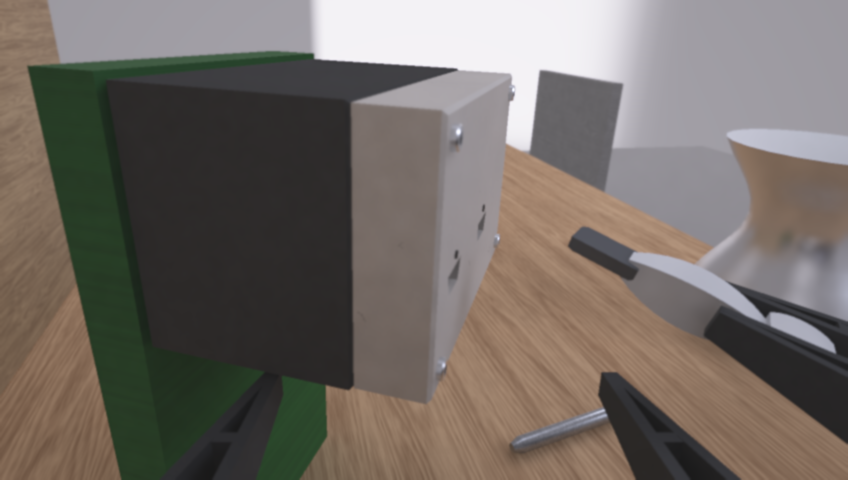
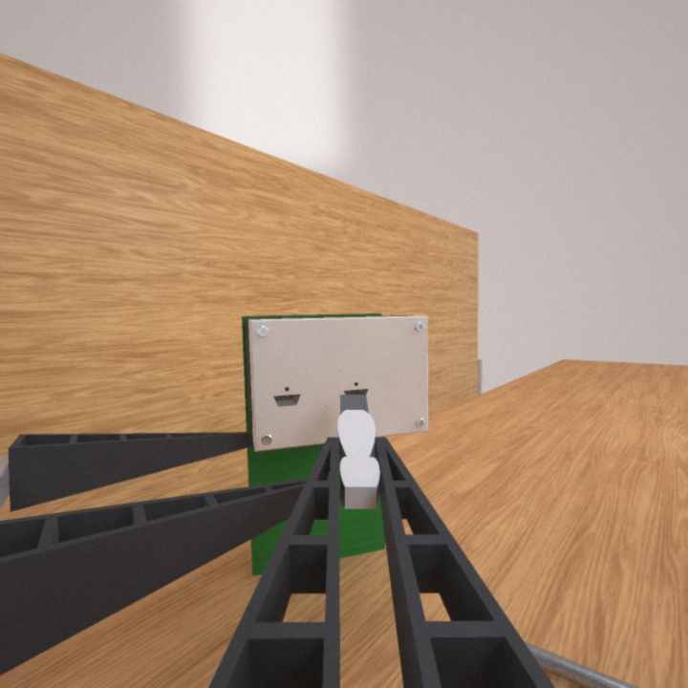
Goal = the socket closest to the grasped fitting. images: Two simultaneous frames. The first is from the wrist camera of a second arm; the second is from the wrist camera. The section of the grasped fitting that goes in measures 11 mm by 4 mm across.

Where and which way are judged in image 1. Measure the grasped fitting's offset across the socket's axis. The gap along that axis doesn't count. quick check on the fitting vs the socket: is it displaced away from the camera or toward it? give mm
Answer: toward the camera, 10.3 mm

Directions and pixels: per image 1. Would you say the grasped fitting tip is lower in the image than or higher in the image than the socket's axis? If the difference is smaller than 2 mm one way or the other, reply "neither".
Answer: neither

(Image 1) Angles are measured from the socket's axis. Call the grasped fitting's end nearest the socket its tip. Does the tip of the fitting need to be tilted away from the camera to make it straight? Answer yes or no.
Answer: no

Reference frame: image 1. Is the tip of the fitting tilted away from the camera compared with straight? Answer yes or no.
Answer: yes

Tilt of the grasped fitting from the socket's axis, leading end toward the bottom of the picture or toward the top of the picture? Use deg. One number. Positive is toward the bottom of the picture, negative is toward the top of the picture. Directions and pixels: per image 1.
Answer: -20

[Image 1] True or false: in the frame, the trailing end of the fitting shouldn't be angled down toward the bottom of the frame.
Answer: True
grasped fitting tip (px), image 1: (574, 236)
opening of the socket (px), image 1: (481, 226)
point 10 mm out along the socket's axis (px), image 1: (517, 231)
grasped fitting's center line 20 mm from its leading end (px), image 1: (651, 277)
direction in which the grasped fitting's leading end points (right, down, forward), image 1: [-0.81, -0.47, 0.35]
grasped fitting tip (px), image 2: (352, 398)
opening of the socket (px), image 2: (356, 394)
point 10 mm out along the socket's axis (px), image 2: (362, 399)
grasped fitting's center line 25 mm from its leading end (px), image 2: (355, 431)
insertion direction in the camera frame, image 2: [-0.28, -0.06, 0.96]
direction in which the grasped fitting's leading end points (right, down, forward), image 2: [-0.02, -0.34, 0.94]
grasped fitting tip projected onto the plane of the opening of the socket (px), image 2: (337, 388)
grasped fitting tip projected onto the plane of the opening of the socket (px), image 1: (476, 223)
